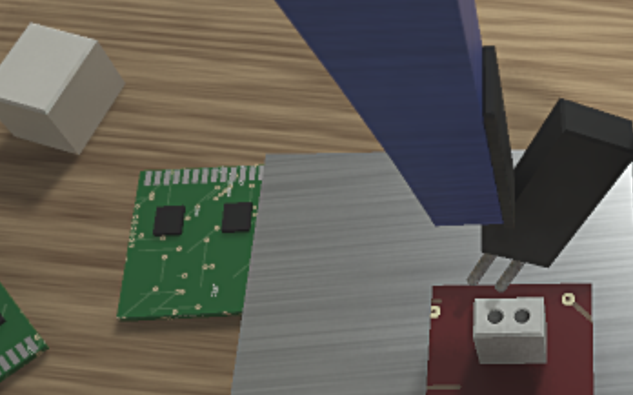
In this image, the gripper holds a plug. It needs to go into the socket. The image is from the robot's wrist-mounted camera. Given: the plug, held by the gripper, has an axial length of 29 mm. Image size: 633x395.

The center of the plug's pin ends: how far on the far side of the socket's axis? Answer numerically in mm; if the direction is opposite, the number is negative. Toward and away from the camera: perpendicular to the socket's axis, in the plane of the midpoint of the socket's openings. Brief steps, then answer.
Lower end at (486,284), socket at (508,316)
Gap along the axis ≈ 13.1 mm
Pushed straight in, it lands at (496,331)
Its miss has a component of 13.2 px closer to the camera
Scale that way ≈ 6.91 px/mm
Offset = 13.2 / 6.91 = 1.9 mm
Final answer: -1.9

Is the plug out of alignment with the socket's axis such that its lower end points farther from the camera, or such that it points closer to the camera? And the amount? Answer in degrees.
closer, 2 degrees

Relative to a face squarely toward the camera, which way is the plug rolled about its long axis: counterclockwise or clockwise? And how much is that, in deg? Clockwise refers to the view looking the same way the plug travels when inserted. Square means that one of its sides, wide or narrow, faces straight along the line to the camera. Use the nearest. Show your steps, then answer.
Across its lower end, its midline runs from (467,279) to (505,288)
Square to the camera, that would run from (469,272) to (502,296)
So it's rolled about 29° counterclockwise
Final answer: counterclockwise, 29 degrees

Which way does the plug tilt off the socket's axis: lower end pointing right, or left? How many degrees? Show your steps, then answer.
Lower end at (486,284)
20 mm back along its center line: (559,180)
If it were straight, that would be at (466,189)
The difference has a component of 94.6 px right
At about 9.94 px/mm, that's 94.6 / 9.94 = 9.5 mm
Its rear end leans asin(9.5 / 20) = 28° that way, so its lower end points left
Final answer: left, 28 degrees
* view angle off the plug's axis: 40 degrees
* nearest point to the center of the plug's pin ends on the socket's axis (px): (499,267)
